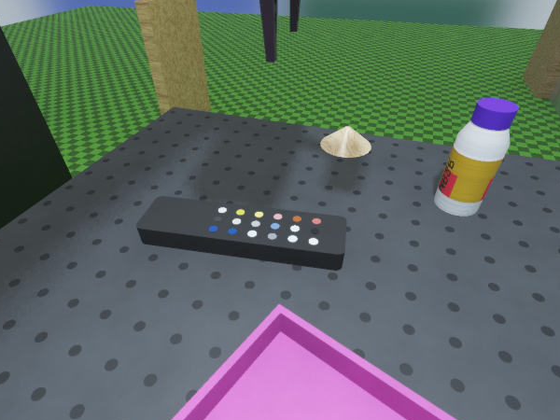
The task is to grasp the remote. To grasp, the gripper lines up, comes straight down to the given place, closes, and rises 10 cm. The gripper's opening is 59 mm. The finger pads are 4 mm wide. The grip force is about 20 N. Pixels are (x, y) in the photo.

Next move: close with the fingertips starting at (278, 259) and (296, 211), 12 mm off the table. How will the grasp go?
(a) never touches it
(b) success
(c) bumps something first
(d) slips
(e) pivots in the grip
b
